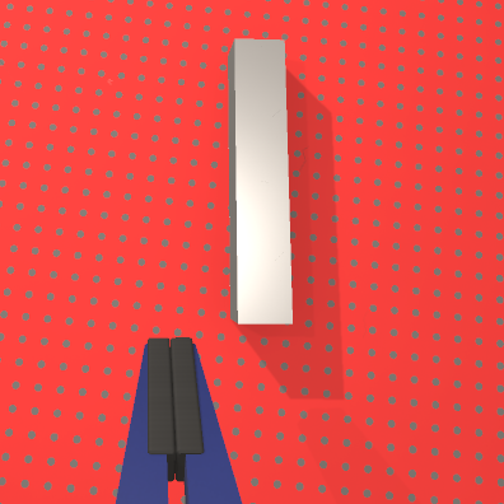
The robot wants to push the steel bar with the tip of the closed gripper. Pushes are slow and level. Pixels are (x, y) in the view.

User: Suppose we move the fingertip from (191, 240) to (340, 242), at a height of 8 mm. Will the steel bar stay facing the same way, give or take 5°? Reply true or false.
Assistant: false
